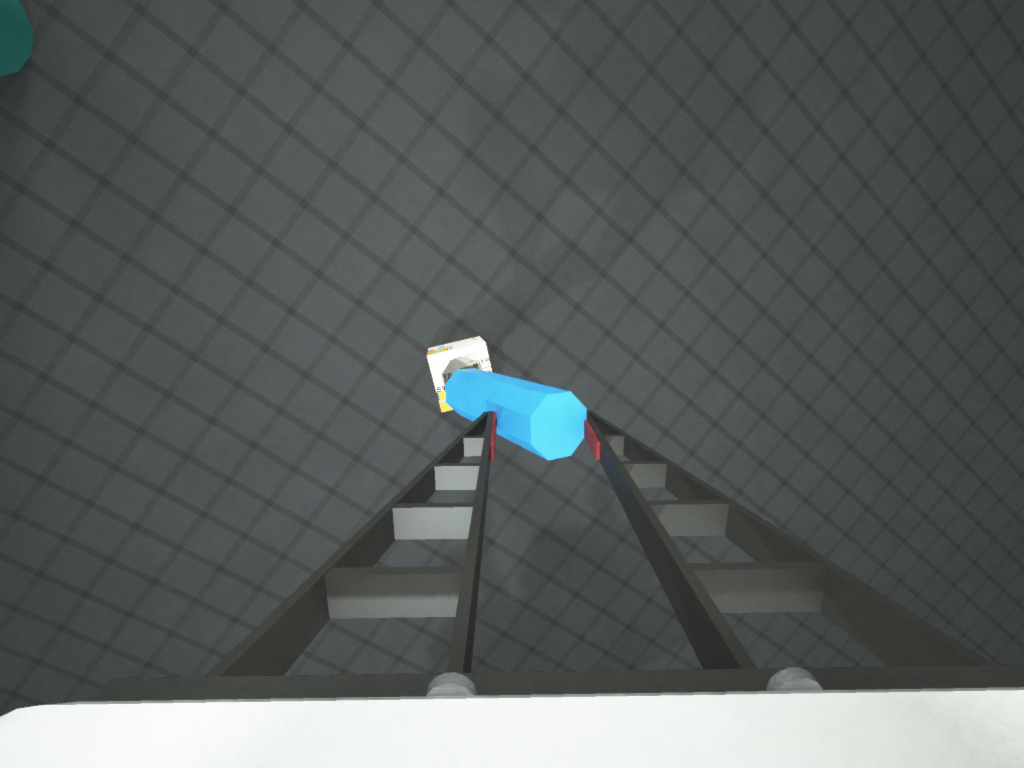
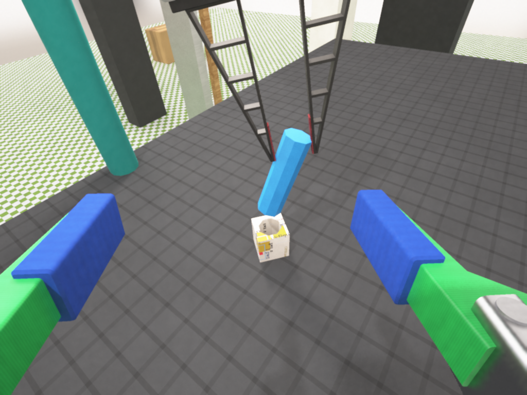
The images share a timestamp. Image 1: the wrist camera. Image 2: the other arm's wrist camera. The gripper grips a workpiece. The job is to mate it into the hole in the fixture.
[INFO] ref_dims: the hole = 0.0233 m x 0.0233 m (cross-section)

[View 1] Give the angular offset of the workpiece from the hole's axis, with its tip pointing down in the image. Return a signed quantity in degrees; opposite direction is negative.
3
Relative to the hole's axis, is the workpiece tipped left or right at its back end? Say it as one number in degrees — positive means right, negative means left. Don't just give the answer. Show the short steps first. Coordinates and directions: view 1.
Tip at [466, 391]
50 mm back along its center line: [513, 408]
If it were straight, that would be at [474, 417]
The difference has a component of 39.0 px right
At about 2.45 px/mm, that's 39.0 / 2.45 = 15.9 mm
Its back end leans asin(15.9 / 50) = 19° that way, so its tip points left
Answer: 19
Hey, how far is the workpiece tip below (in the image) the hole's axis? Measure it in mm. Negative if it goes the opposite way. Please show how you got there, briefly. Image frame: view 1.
Tip at [466, 391], hole at [463, 377]
Gap along the axis ≈ 30.0 mm
Pushed straight in, it lands at [463, 380]
Its miss has a component of 2.5 px down in the image
Scale that way ≈ 1.7 px/mm
Offset = 2.5 / 1.7 = 1.5 mm
Answer: 1.5
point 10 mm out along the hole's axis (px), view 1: [464, 380]
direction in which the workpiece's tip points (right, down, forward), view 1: [-0.47, -0.13, 0.87]
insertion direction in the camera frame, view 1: [-0.17, -0.20, 0.97]
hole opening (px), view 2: [269, 226]
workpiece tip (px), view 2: [269, 208]
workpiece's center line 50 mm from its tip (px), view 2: [285, 168]
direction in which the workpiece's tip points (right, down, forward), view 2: [-0.28, 0.74, 0.62]
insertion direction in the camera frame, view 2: [0.04, 0.72, 0.69]
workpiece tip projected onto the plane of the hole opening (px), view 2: [269, 227]
